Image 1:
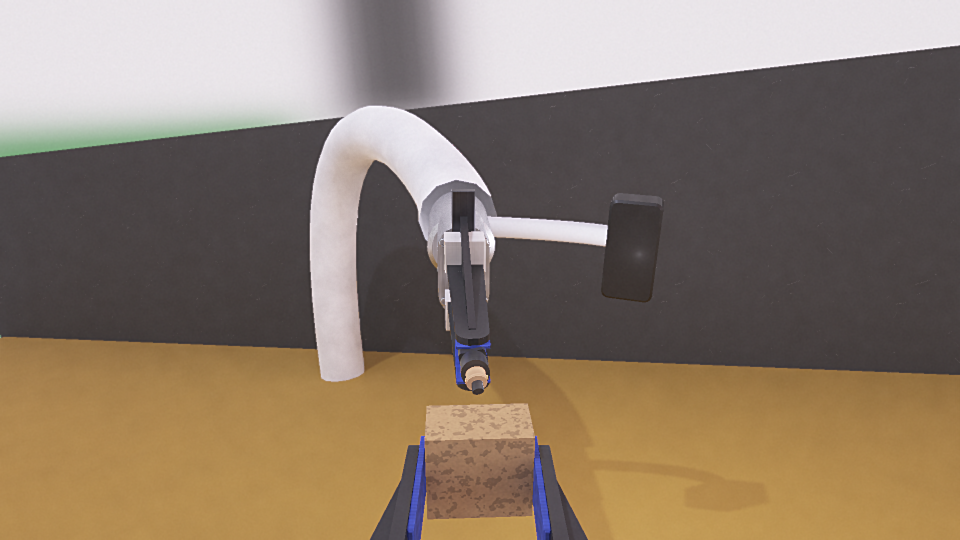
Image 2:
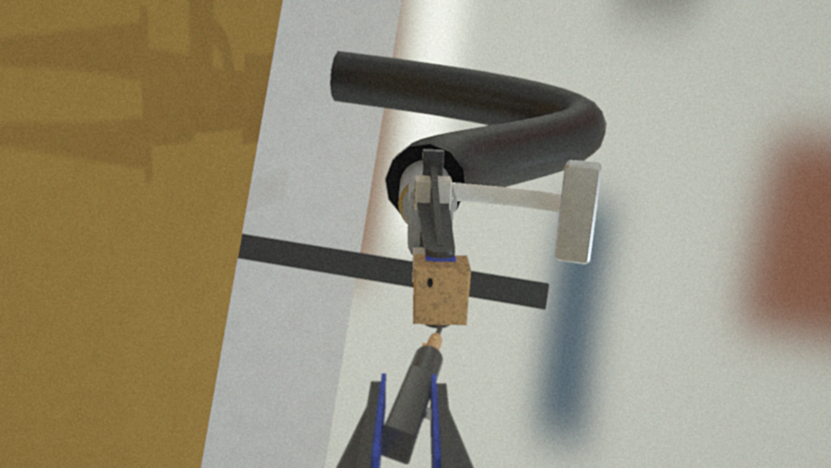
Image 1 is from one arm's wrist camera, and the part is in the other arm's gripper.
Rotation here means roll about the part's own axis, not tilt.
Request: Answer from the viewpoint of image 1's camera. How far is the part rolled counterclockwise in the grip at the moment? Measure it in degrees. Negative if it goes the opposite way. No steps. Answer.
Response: 11
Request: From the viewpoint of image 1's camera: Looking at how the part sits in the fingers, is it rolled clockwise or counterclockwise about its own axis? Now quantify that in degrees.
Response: 11 deg counterclockwise
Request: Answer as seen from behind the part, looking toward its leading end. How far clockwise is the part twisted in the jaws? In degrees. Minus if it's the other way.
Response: 11
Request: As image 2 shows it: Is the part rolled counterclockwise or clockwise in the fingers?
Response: clockwise
